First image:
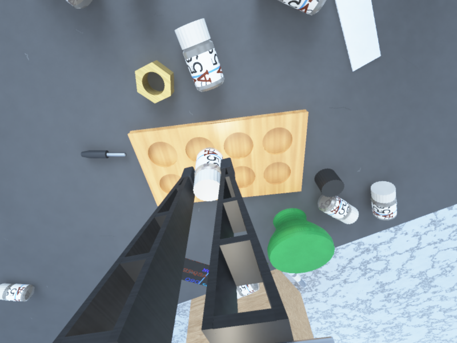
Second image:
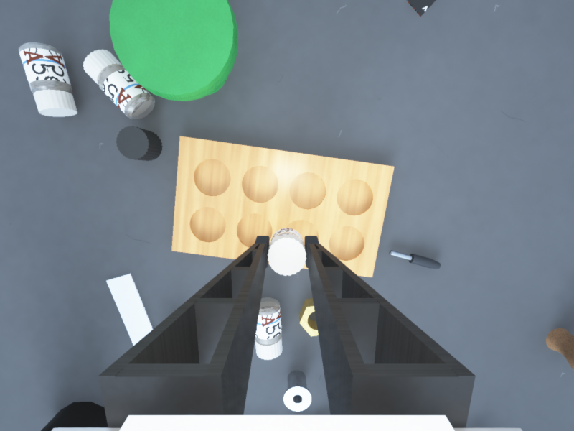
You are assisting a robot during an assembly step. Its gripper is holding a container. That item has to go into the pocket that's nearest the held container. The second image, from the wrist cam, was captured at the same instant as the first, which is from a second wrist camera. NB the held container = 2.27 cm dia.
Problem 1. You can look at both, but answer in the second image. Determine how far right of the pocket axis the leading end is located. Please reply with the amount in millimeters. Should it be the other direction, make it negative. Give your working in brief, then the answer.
Leading end at (286, 243), pocket at (300, 237)
Gap along the axis ≈ 17.6 mm
Pushed straight in, it lands at (287, 237)
Its miss has a component of 13.7 px left
Scale that way ≈ 1.28 px/mm
Offset = 13.7 / 1.28 = 10.7 mm
So: -10.7

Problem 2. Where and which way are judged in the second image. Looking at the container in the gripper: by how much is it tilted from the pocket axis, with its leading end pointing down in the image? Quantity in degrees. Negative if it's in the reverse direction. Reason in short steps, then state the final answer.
Leading end at (286, 243)
30 mm back along its center line: (286, 252)
If it were straight, that would be at (286, 256)
The difference has a component of 3.9 px up in the image
At about 1.6 px/mm, that's 3.9 / 1.6 = 2.4 mm
Its tail end leans asin(2.4 / 30) = 5° that way, so its leading end points down in the image
So: +5

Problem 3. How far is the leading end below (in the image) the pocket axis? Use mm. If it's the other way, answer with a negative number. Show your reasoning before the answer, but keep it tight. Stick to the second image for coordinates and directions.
Leading end at (286, 243), pocket at (300, 237)
Gap along the axis ≈ 17.6 mm
Pushed straight in, it lands at (287, 237)
Its miss has a component of 0.2 px up in the image
Scale that way ≈ 1.25 px/mm
Offset = 0.2 / 1.25 = 0.2 mm
So: -0.2

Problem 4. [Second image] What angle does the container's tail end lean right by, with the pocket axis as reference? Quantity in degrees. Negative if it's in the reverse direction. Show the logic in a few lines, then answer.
Leading end at (286, 243)
30 mm back along its center line: (286, 252)
If it were straight, that would be at (286, 256)
The difference has a component of 0.0 px right
At about 1.66 px/mm, that's 0.0 / 1.66 = 0.0 mm
Its tail end leans asin(0.0 / 30) = 0° that way
So: 0
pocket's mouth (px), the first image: (200, 150)
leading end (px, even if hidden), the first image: (210, 157)
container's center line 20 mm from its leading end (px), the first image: (209, 171)
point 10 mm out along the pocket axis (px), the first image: (199, 155)
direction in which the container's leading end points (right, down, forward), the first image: [-0.04, -0.62, 0.78]
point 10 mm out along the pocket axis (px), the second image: (301, 240)
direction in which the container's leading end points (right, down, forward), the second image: [0.00, -0.08, 1.00]
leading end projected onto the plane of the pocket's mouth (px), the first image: (211, 148)

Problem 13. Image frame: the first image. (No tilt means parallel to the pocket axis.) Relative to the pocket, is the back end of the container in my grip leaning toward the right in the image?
Yes
